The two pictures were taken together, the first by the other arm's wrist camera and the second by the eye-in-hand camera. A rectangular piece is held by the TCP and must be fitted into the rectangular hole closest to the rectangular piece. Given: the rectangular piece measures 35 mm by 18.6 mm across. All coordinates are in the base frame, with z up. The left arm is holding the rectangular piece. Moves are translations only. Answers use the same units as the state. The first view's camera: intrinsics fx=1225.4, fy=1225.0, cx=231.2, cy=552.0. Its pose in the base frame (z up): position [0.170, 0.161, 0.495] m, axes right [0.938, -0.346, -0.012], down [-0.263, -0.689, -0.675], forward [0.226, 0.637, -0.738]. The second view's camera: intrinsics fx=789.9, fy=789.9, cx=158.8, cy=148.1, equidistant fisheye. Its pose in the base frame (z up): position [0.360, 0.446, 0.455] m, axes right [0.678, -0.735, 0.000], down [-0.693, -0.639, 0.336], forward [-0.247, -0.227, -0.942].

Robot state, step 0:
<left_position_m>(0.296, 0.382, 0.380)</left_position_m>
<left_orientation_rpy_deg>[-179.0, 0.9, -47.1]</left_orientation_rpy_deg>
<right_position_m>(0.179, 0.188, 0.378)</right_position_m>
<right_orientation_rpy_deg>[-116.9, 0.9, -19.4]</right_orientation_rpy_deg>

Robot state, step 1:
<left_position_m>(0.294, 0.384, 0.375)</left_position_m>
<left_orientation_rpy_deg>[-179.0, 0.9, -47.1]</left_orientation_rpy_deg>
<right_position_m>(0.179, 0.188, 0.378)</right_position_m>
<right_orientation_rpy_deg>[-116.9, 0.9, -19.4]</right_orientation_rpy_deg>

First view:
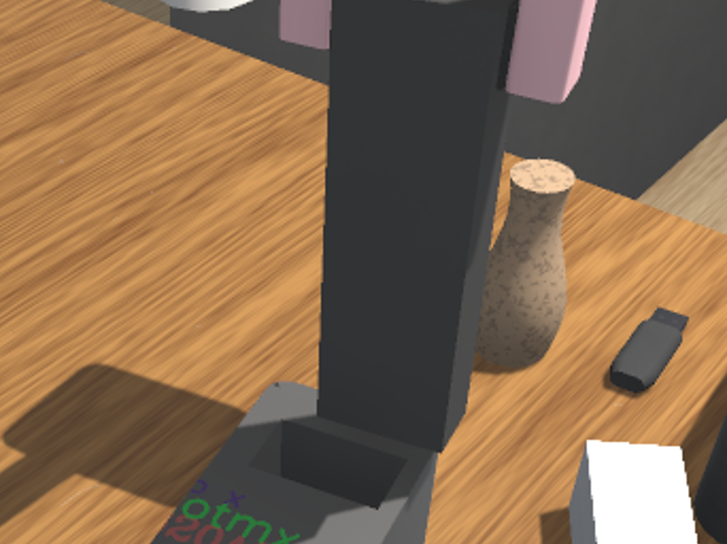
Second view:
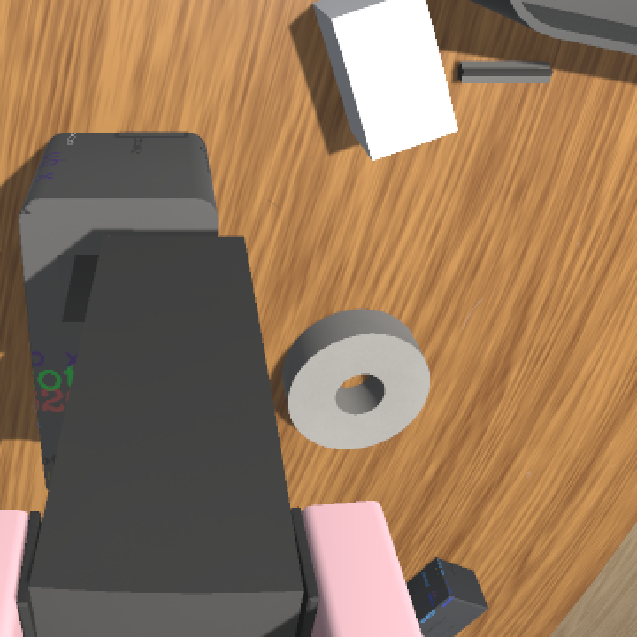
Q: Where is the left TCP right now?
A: (0.294, 0.384, 0.375)
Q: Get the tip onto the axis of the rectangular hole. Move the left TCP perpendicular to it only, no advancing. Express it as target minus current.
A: (-0.017, 0.000, 0.000)
